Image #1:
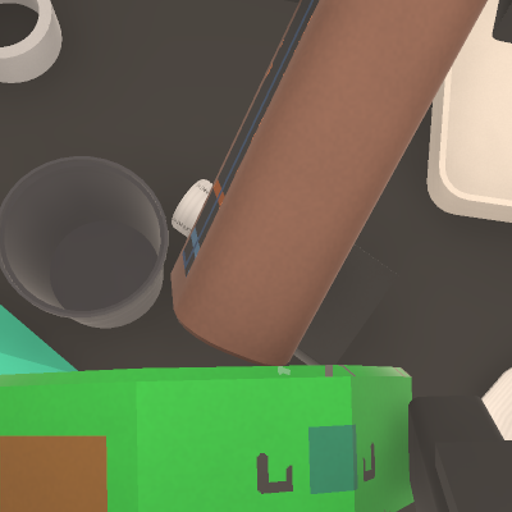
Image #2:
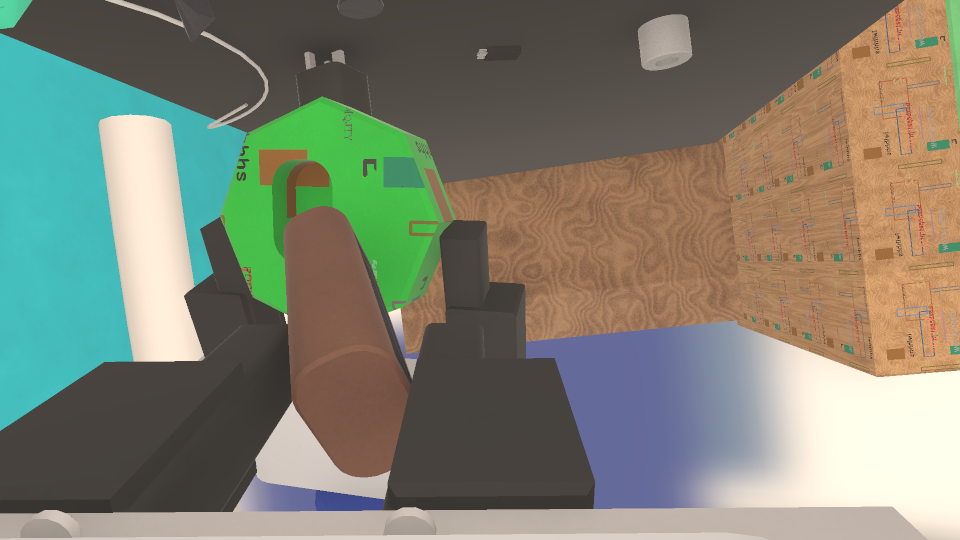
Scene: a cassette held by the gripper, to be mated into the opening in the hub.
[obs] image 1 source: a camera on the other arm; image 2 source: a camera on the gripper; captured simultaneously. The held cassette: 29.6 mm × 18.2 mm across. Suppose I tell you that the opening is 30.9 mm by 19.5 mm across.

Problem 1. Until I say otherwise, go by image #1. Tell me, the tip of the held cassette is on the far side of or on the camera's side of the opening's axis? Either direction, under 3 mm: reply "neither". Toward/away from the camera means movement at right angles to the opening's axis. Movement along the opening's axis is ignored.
Camera's side
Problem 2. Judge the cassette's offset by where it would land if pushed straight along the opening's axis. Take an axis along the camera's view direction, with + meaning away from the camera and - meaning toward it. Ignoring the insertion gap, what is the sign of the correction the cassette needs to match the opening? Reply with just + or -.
+
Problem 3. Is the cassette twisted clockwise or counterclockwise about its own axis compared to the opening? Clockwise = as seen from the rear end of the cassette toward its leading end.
Counterclockwise
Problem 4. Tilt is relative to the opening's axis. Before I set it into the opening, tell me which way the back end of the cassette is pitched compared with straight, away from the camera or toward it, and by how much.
Toward the camera by 27°
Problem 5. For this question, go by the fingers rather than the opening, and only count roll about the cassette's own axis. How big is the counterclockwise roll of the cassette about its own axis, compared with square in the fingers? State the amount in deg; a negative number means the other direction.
18
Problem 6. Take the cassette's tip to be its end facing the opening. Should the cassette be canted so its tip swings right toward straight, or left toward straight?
Right
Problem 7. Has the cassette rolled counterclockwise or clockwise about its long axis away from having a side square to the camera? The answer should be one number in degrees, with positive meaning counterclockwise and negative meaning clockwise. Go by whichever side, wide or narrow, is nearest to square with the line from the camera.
15
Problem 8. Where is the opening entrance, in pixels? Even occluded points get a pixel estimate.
[162, 374]
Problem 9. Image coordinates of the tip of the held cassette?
[226, 317]
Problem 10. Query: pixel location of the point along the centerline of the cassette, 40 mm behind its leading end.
[352, 68]
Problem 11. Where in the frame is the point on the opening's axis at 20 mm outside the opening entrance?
[160, 256]
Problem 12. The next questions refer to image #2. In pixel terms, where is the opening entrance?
[302, 212]
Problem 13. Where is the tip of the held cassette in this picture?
[329, 255]
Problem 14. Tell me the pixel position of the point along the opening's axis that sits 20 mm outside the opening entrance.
[262, 214]
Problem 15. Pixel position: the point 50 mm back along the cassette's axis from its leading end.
[351, 355]
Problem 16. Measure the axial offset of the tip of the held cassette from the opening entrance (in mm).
8.1 mm
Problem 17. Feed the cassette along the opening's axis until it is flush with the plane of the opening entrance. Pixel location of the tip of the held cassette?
[342, 252]
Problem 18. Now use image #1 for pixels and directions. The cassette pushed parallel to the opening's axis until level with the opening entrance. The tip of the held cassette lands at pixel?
[227, 371]
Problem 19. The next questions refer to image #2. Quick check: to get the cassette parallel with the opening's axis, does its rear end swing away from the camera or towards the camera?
Away
